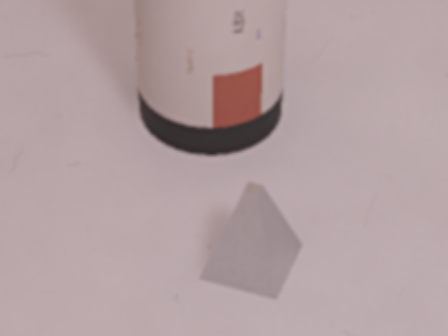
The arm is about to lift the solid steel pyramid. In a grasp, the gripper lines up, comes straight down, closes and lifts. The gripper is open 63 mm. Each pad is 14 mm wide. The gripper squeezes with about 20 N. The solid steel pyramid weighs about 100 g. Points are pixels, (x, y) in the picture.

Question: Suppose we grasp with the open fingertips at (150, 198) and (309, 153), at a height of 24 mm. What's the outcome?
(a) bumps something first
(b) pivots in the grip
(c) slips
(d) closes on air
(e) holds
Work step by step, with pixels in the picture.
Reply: Way in: clear.
Between the pads: nothing. They close 6 mm to the side of it.
Answer: d
